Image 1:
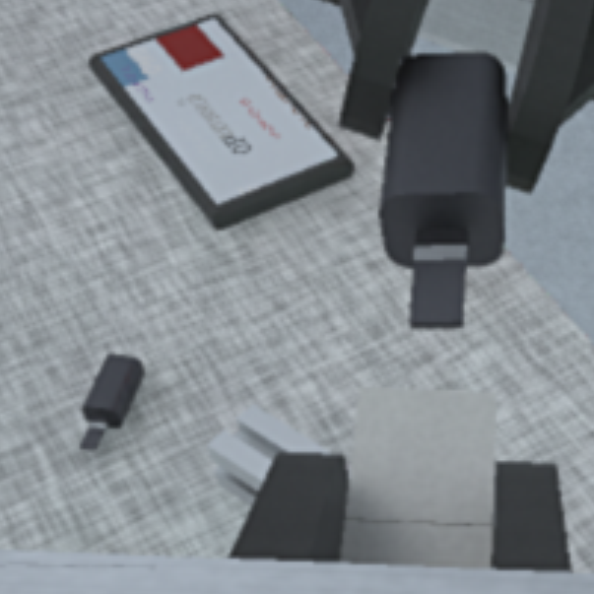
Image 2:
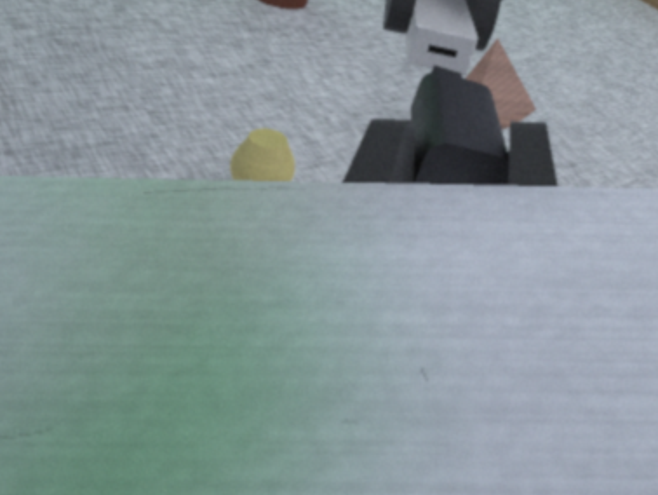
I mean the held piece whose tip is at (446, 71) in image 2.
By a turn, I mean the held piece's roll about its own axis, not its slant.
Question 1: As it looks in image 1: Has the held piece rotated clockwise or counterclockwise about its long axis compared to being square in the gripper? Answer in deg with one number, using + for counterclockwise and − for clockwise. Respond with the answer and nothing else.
20
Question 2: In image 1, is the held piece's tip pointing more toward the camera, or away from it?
toward
